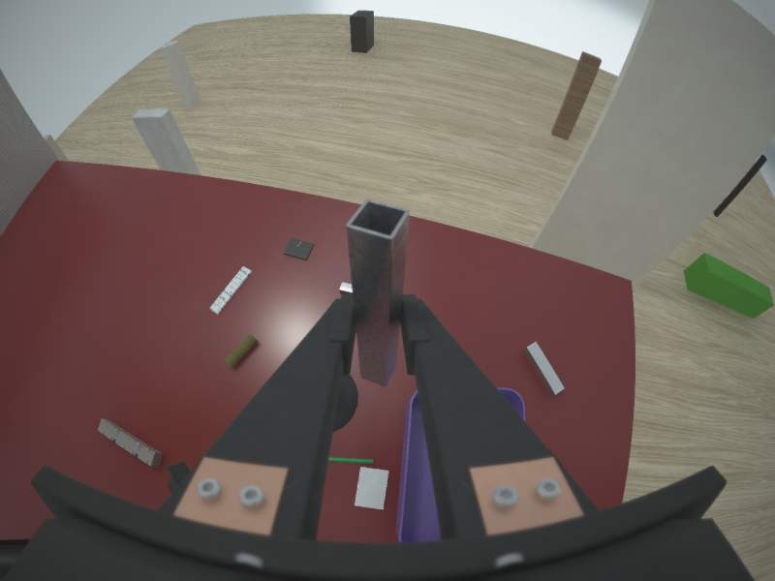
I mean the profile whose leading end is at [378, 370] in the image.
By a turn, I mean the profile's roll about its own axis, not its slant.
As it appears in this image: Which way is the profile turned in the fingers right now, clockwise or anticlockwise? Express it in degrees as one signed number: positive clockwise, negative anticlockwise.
24
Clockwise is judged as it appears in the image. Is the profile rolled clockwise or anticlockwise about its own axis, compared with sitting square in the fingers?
clockwise
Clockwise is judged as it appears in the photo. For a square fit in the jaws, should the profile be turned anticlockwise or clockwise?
anticlockwise
